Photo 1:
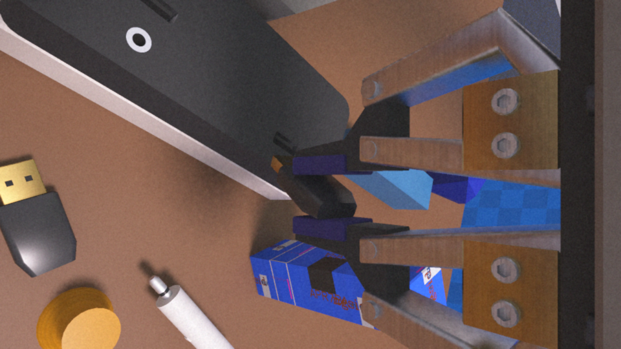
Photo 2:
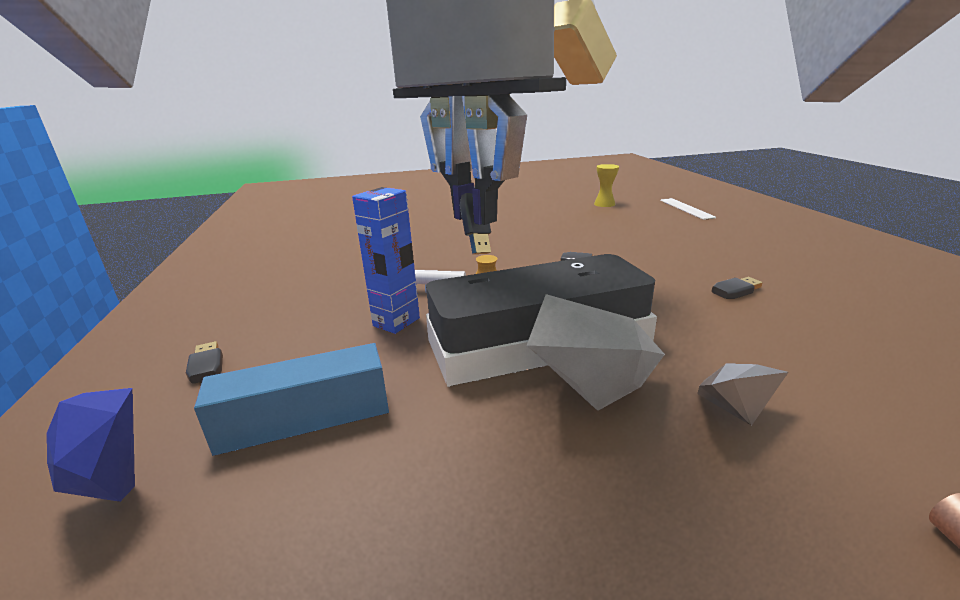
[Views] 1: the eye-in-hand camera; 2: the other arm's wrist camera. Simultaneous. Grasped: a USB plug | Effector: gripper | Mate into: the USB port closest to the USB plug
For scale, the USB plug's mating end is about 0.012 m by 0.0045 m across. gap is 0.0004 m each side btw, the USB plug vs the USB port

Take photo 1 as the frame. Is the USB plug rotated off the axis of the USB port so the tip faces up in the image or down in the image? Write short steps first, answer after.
Tip at [286, 161]
30 mm back along its center line: [325, 199]
If it were straight, that would be at [350, 154]
The difference has a component of 41.2 px down in the image
At about 3.21 px/mm, that's 41.2 / 3.21 = 12.8 mm
Its back end leans asin(12.8 / 30) = 25° that way, so its tip points up in the image
Final answer: Up
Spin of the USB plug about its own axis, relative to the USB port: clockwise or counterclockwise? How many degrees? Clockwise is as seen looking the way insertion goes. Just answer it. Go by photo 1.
27° counterclockwise
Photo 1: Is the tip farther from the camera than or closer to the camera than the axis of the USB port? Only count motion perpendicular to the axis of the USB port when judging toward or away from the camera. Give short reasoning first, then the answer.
Photo 1: tip at [286, 161], USB port at [285, 143]
Photo 2: tip at [481, 253], USB port at [479, 280]
Let g be the gap along the axis, d the offset away from photo 1's camera, and s the offset downward in photo 1
s ≈ 6.7 mm
In photo 1 it looks -0.7 mm out along the axis: 0.67 g + 0.74 d - 0.02 s = -0.7
In photo 2 it looks 16.7 mm out along the axis: 0.91 g - 0.32 d + 0.26 s = 16.7
Solving: g = 12.3 mm, d = -11.9 mm
Final answer: Closer
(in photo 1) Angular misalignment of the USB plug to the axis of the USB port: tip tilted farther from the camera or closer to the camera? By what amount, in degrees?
19° farther
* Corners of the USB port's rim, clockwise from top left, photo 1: [276, 130], [297, 145], [293, 156], [272, 141]
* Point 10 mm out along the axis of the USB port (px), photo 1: [302, 141]
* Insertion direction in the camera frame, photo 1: [-0.70, 0.04, 0.71]
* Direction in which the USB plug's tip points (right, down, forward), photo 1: [-0.45, -0.43, 0.78]
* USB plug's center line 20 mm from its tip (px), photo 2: [476, 221]
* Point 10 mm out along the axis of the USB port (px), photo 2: [478, 265]
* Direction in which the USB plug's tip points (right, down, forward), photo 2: [0.18, 0.98, -0.07]
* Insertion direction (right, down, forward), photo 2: [0.04, 0.89, 0.45]
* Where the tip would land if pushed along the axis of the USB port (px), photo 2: [482, 271]
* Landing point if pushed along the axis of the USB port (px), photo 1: [265, 163]
